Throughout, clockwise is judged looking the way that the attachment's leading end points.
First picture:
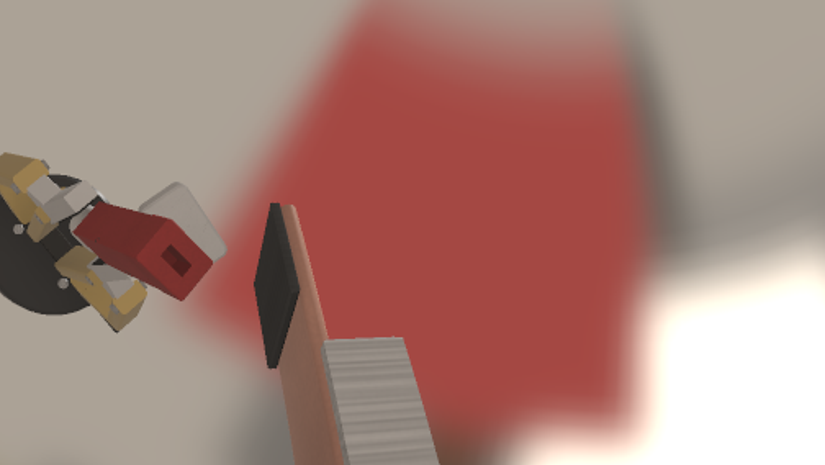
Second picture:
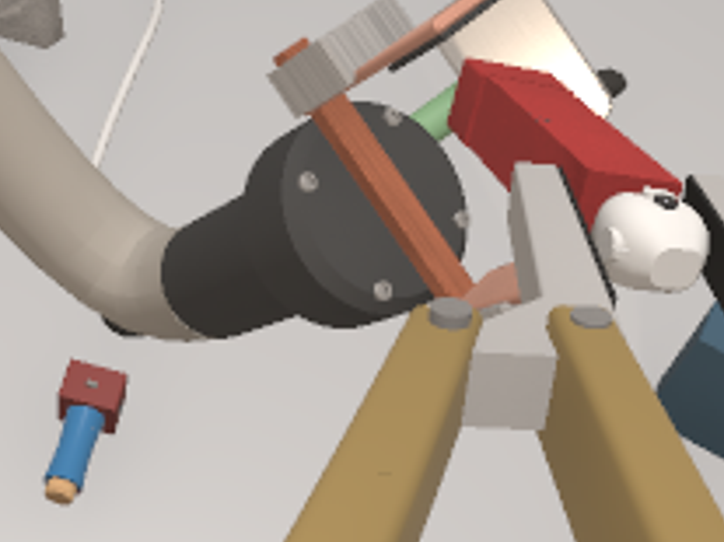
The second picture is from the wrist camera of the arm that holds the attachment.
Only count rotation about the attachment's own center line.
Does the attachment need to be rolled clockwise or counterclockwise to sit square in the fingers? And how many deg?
counterclockwise, 10°
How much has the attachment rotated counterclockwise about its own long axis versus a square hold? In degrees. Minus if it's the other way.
-10
